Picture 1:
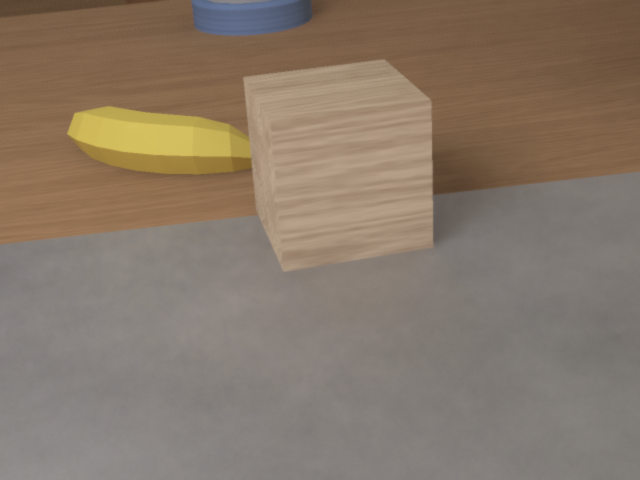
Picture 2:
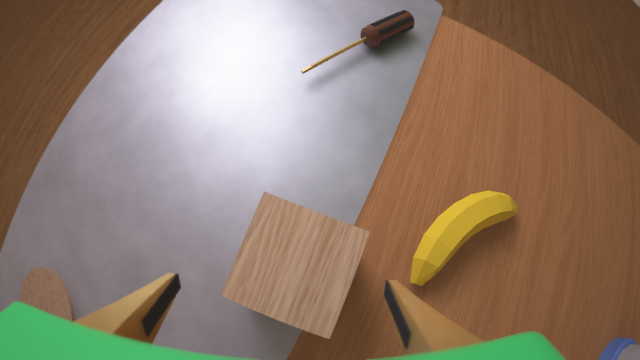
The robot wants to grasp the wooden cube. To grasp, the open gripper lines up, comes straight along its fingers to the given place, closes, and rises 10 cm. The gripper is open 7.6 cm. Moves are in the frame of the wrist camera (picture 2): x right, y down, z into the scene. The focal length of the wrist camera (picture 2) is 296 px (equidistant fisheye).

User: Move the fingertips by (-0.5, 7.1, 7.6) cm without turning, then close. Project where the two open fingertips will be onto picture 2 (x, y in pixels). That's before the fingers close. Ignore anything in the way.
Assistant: (234, 341) and (347, 344)

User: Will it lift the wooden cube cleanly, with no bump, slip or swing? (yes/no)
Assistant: no

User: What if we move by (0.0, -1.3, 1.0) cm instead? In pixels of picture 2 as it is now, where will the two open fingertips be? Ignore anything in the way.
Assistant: (188, 240) and (380, 245)

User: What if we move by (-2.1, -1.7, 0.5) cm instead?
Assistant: (138, 230) and (327, 239)
